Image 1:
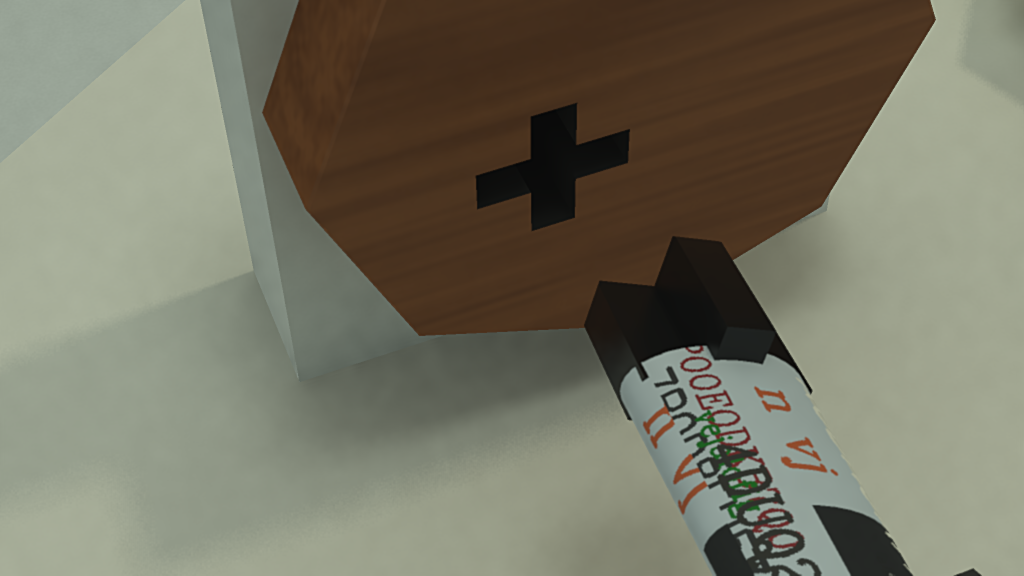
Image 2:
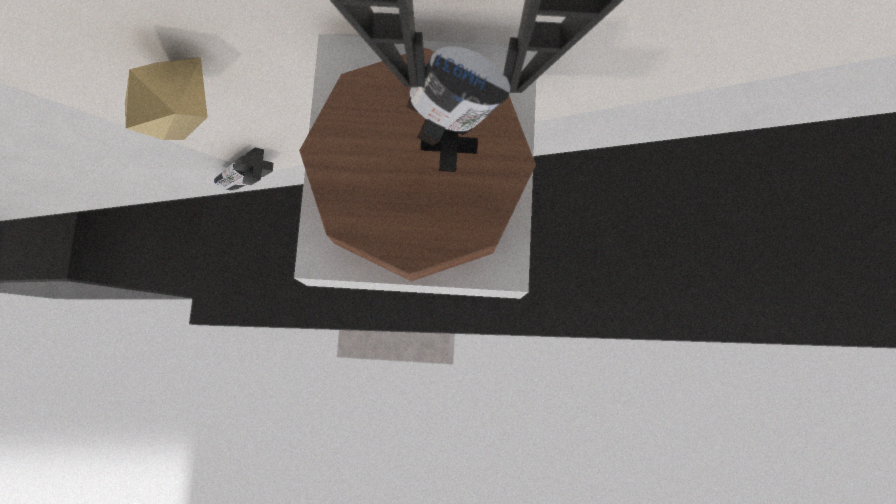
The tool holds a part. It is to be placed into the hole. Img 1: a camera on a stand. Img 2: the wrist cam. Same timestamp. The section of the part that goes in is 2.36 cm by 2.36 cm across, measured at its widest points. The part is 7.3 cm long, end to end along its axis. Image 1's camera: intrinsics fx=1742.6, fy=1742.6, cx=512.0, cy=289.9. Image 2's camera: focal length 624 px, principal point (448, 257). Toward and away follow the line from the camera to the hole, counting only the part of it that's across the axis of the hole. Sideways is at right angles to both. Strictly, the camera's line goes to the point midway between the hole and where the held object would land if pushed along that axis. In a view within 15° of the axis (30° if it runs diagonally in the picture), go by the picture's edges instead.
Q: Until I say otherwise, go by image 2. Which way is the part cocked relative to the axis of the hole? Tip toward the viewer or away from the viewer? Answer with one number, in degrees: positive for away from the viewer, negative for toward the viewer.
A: 14.9
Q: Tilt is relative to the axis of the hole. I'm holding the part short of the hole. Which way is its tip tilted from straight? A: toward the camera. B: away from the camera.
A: B
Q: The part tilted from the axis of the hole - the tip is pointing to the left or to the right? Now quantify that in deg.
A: Left, 7.0 degrees
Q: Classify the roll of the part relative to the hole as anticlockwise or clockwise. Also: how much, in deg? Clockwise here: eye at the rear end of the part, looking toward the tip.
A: Clockwise, 21.1 degrees
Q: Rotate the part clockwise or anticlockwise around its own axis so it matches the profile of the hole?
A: Anticlockwise
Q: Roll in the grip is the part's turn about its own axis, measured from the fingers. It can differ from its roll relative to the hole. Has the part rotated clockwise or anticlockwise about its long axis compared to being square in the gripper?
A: Clockwise
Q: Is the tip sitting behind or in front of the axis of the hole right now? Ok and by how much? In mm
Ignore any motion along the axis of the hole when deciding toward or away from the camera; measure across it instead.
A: Behind, 1.6 mm
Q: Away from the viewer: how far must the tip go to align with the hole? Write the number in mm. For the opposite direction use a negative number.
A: -1.6
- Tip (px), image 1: (668, 307)
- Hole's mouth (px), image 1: (553, 169)
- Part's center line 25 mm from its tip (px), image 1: (730, 421)
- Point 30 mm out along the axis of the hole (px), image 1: (640, 318)
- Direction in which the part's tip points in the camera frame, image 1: [-0.24, -0.56, 0.80]
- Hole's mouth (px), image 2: (449, 144)
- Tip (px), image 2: (438, 113)
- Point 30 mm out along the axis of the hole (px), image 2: (450, 116)
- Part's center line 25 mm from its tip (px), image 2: (446, 103)
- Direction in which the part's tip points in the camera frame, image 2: [-0.13, -0.10, 0.99]
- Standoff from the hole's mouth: 28.7 mm
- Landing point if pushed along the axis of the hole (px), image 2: (438, 140)
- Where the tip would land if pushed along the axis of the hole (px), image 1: (583, 166)
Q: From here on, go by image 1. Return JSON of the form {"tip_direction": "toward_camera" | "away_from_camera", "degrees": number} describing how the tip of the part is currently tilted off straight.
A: {"tip_direction": "away_from_camera", "degrees": 16.3}
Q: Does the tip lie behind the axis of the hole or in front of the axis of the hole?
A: Behind
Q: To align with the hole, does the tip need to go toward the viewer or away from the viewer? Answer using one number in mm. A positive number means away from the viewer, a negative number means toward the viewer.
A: -3.0
